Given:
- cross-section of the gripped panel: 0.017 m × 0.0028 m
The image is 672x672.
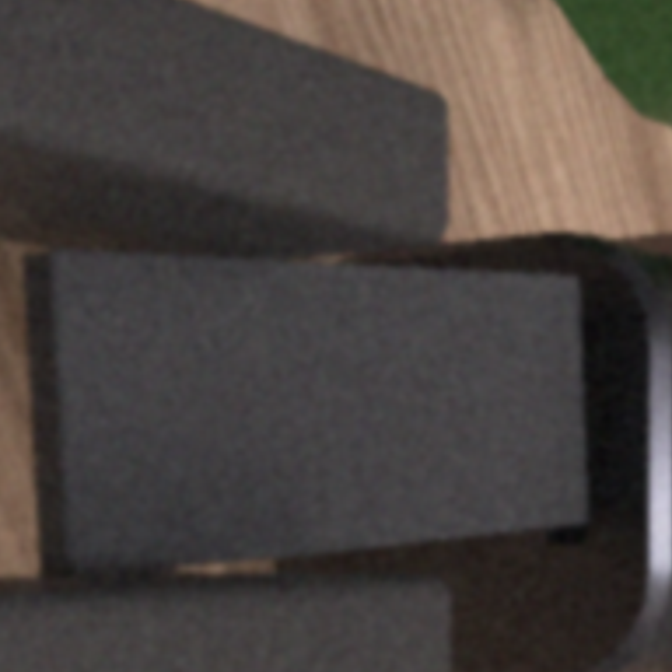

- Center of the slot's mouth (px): [565, 422]
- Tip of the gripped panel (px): [567, 400]
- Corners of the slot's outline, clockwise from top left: [544, 300], [587, 297], [587, 546], [544, 545]
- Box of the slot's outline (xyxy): [544, 297, 587, 546]
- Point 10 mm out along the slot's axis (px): [492, 415]
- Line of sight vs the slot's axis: 29°
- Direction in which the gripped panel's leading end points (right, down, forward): [0.67, -0.07, 0.74]
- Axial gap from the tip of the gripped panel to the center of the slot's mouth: 2.3 mm
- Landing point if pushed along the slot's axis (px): [584, 402]
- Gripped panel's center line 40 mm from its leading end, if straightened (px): [195, 357]

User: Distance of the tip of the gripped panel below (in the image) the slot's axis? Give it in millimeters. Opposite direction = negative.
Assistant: -1.6

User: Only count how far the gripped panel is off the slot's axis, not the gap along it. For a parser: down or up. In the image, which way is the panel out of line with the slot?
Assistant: up

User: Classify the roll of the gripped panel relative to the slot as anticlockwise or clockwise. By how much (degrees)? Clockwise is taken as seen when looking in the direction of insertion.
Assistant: 0°

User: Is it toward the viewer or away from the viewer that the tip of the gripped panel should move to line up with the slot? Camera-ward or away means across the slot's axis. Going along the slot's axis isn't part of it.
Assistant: Away

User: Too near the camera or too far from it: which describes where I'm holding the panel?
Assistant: Too near the camera.

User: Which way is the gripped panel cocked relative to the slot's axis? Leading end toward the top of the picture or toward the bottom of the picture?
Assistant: Up

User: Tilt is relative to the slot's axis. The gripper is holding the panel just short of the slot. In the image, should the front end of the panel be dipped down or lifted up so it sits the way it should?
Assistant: down

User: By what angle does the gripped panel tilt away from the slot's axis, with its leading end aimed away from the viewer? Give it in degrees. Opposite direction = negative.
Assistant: -6
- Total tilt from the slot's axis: 8°
